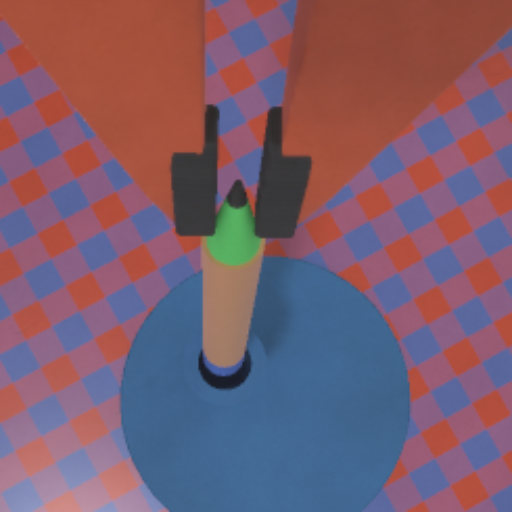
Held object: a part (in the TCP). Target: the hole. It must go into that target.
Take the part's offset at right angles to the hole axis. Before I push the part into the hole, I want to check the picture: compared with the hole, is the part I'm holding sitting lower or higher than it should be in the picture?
higher

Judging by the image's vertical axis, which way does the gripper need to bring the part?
Down

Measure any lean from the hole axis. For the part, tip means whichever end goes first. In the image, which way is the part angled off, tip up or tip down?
Tip down

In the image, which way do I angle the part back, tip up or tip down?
Tip up
